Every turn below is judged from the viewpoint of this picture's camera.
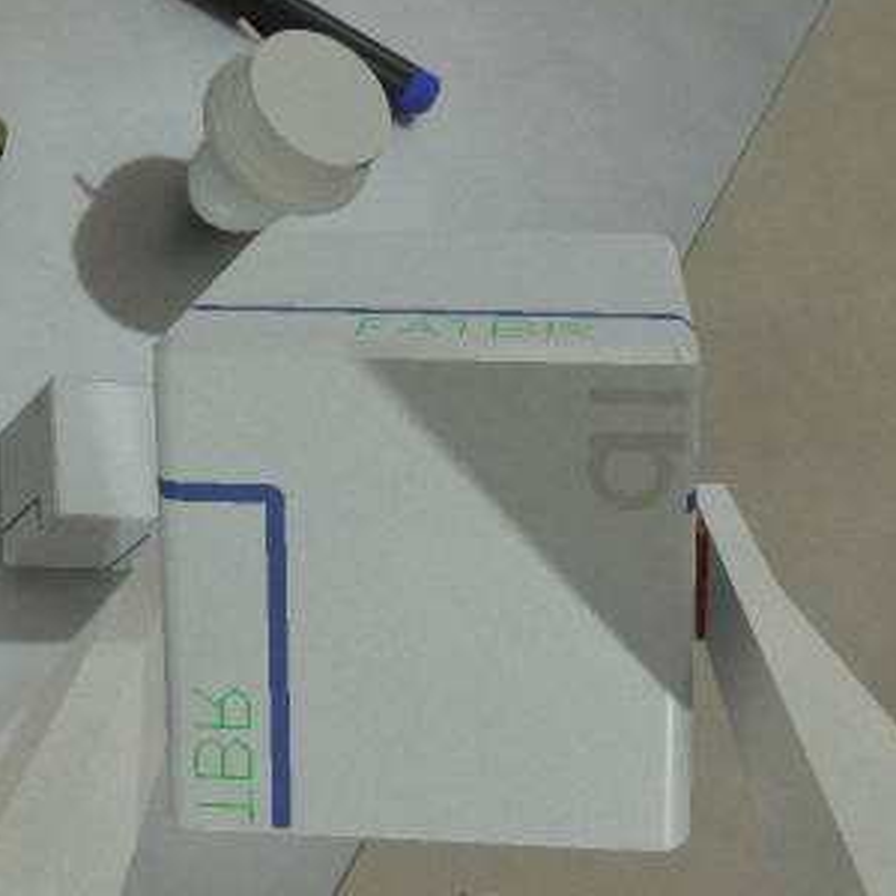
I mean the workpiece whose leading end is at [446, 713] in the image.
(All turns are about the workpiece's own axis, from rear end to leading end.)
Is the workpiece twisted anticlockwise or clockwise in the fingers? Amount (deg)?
clockwise, 5°
